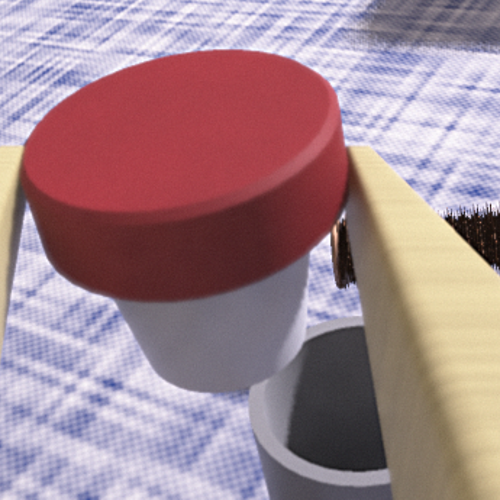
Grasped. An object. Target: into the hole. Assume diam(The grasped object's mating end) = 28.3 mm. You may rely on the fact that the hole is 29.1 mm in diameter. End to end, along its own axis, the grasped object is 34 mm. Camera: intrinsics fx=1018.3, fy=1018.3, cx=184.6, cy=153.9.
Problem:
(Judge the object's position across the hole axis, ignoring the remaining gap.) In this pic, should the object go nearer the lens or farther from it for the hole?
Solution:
Farther

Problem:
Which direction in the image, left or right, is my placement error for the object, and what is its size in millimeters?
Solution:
Left, 17.1 mm
